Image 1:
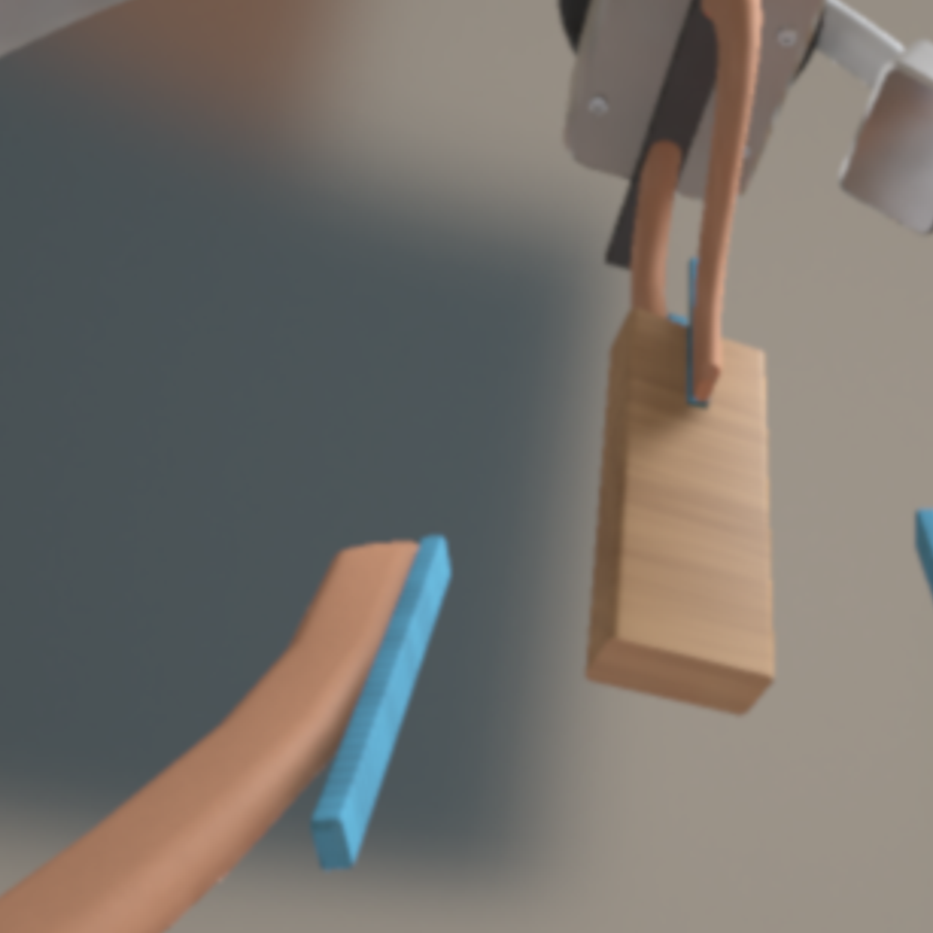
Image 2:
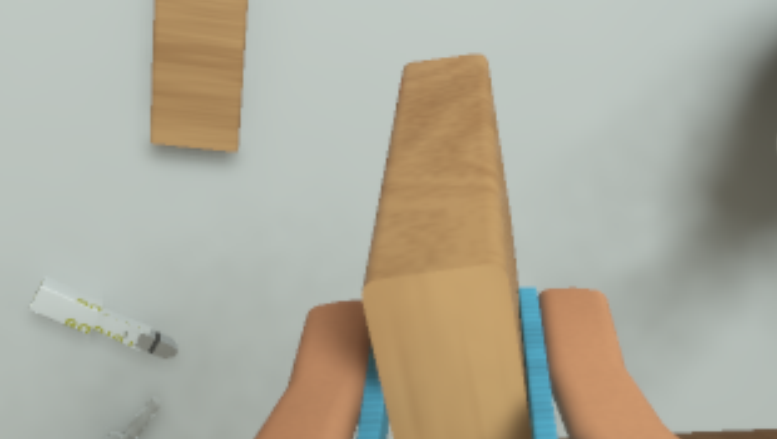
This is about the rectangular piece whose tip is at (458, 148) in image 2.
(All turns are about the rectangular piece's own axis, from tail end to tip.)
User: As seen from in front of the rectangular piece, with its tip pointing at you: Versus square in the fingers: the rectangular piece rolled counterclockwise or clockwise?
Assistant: Clockwise
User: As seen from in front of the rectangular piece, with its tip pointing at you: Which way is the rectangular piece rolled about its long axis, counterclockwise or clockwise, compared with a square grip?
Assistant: Clockwise
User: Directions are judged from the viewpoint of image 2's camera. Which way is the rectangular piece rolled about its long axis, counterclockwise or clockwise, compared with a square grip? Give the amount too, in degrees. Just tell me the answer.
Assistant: Counterclockwise, 5°
